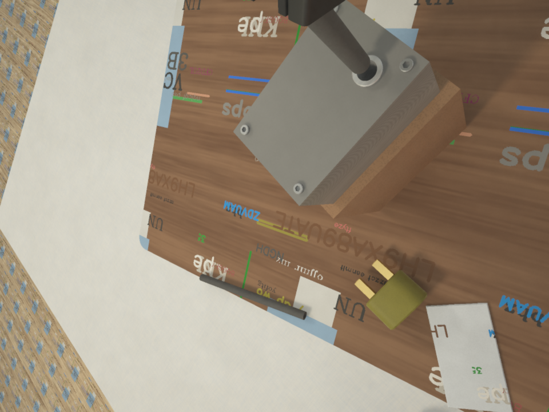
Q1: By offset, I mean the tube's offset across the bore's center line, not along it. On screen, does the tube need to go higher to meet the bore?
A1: No
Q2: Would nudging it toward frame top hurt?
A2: Yes
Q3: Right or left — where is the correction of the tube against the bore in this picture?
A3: Right
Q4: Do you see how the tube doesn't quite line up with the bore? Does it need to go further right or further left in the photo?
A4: It needs to go further right.
